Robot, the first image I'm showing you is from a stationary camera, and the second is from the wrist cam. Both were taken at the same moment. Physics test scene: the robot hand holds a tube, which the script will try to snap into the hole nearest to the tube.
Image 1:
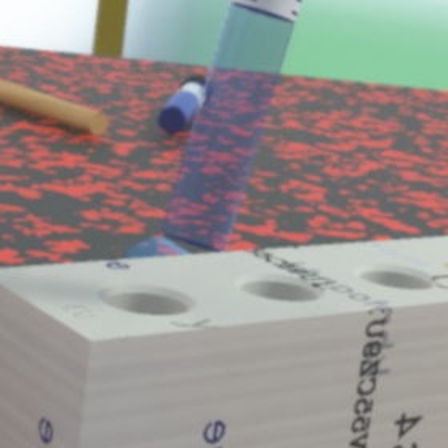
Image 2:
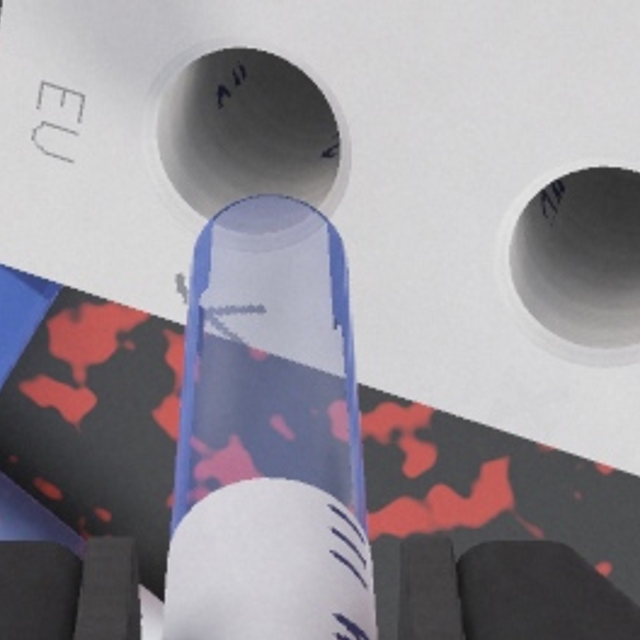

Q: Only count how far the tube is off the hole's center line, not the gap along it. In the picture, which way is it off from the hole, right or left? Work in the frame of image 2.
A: right
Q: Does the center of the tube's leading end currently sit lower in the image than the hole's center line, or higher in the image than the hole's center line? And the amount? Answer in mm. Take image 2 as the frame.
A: Lower, 4.1 mm
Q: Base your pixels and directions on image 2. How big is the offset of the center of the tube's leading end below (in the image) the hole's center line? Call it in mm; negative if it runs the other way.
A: 4.1
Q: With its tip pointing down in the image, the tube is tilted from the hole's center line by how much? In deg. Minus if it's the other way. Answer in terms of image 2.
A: -1
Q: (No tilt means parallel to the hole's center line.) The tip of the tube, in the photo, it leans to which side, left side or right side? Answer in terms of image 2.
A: left
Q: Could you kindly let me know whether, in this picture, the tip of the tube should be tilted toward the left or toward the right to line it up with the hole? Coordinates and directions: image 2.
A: The tip should be tilted toward the right.
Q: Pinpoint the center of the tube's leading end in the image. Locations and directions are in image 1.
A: (192, 242)
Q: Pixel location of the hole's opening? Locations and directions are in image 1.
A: (147, 299)
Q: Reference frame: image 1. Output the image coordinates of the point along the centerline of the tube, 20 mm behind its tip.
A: (229, 120)
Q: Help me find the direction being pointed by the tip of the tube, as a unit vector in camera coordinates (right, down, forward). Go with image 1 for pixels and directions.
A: [-0.29, 0.96, -0.01]
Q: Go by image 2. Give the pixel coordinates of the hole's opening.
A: (244, 148)
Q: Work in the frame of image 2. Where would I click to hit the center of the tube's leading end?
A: (269, 263)
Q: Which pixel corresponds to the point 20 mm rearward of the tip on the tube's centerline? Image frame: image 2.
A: (269, 405)
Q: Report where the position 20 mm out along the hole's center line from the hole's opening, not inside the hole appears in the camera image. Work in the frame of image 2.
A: (162, 260)
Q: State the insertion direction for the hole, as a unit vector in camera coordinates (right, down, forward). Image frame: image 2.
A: [0.24, -0.57, 0.78]
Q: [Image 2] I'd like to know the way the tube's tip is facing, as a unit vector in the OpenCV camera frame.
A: [0.00, -0.60, 0.80]
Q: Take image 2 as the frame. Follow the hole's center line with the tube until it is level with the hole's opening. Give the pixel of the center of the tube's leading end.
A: (303, 209)
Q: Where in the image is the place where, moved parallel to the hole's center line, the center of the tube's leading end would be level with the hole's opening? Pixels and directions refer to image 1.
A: (184, 302)
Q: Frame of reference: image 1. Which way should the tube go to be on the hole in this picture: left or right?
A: left
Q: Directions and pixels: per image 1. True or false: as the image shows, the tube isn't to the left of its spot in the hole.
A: True
